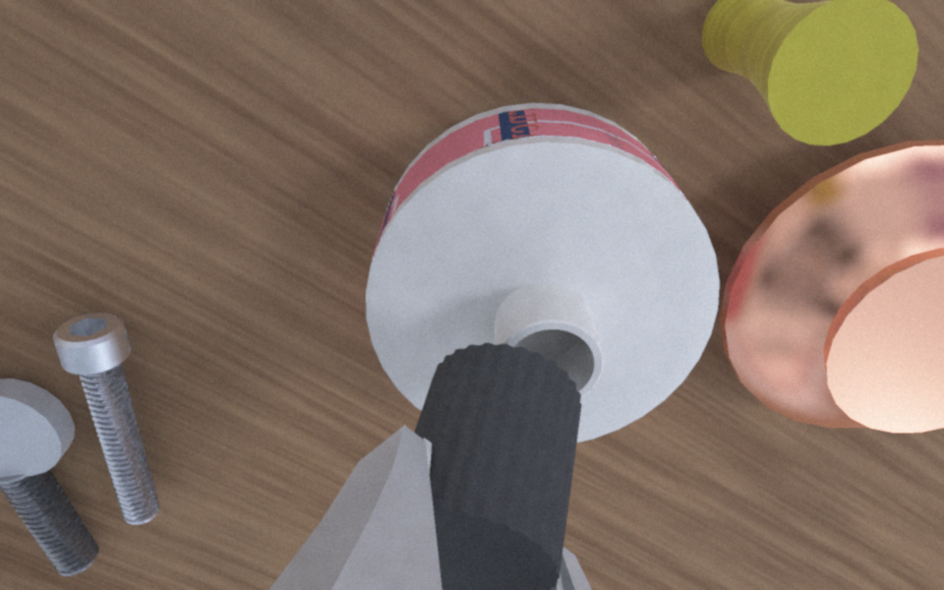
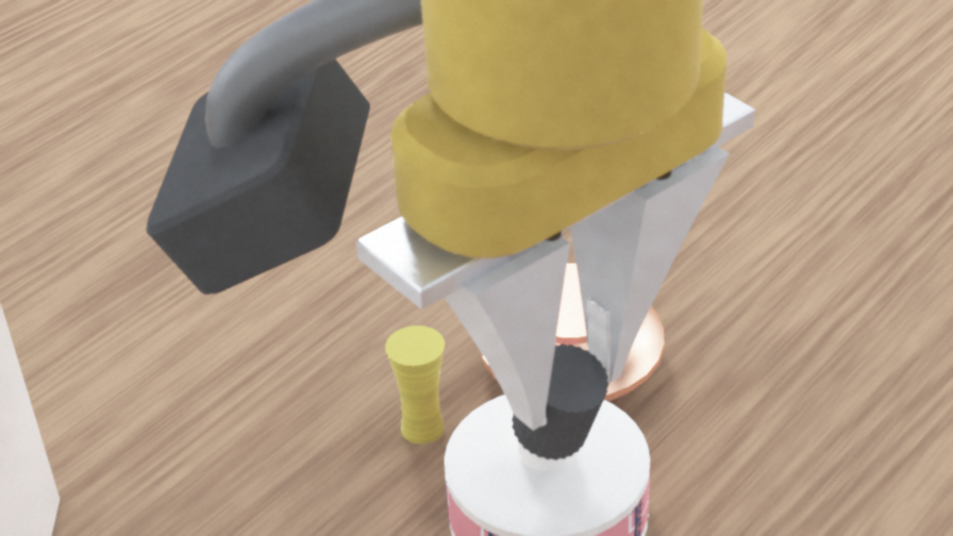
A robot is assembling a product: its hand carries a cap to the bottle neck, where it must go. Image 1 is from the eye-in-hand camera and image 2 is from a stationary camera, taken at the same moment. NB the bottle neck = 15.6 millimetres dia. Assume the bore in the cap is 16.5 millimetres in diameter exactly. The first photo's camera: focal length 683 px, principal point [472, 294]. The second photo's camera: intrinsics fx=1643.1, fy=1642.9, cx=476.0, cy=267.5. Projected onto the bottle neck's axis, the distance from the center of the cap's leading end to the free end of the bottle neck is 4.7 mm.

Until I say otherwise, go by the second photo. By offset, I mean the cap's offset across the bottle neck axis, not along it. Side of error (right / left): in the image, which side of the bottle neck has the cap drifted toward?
Right
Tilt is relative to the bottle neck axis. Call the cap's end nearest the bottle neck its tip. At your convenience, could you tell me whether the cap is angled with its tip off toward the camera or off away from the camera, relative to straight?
Away
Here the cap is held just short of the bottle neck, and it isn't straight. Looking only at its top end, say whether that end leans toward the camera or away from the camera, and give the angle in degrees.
Toward the camera, 13.9°
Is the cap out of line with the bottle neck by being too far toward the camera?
Yes
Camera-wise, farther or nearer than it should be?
Nearer
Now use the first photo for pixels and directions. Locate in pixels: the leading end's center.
[506, 394]
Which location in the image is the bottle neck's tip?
[550, 366]
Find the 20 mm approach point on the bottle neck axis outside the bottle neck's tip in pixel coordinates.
[567, 463]
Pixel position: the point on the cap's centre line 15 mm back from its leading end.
[484, 488]
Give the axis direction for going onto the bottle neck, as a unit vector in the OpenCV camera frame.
[0.00, -0.49, 0.87]
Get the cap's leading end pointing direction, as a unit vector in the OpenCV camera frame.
[0.22, -0.67, 0.71]
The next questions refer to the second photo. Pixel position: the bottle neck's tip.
[545, 421]
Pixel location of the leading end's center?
[549, 426]
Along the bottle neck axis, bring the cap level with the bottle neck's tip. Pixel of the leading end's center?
[549, 438]
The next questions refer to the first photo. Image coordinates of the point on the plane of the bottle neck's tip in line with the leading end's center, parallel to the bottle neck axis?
[504, 375]
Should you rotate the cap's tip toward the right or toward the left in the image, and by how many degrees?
Toward the left, 14.3°
